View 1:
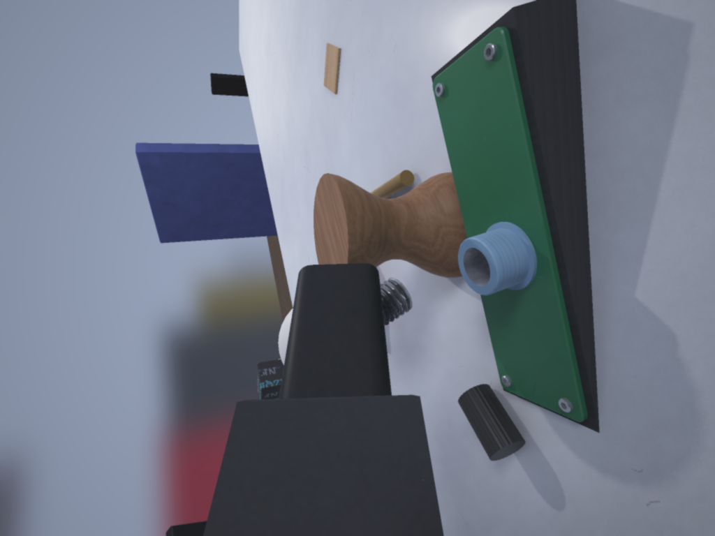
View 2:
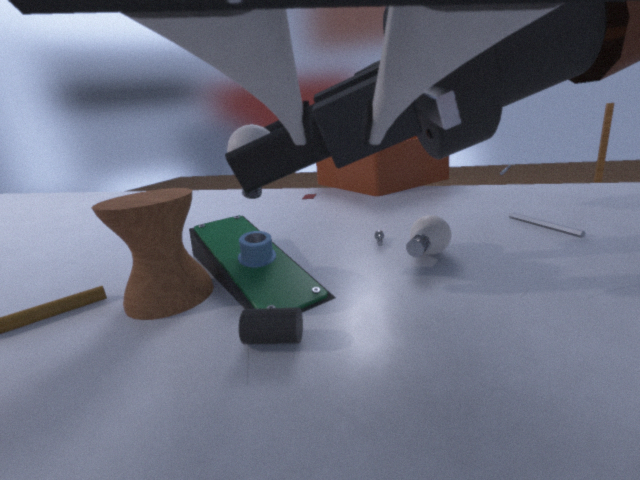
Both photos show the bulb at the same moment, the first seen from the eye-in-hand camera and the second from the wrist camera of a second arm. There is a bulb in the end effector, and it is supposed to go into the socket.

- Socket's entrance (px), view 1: [476, 267]
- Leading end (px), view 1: [401, 293]
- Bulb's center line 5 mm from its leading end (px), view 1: [388, 301]
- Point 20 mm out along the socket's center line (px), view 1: [425, 284]
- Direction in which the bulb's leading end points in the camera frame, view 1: [0.82, -0.48, 0.32]
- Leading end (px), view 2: [251, 194]
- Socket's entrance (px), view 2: [255, 237]
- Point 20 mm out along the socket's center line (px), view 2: [252, 208]
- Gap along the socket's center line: 29 mm
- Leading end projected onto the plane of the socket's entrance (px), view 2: [255, 237]
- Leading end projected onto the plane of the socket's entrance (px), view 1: [476, 267]
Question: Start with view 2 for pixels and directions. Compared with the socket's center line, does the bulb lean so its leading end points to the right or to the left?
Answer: Left
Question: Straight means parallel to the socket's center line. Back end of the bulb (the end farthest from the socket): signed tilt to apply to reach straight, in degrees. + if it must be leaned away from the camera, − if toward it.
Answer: 10.8°
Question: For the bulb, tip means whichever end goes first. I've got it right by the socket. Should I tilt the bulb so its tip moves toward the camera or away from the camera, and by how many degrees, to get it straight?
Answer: Tip toward the camera, 10.8°
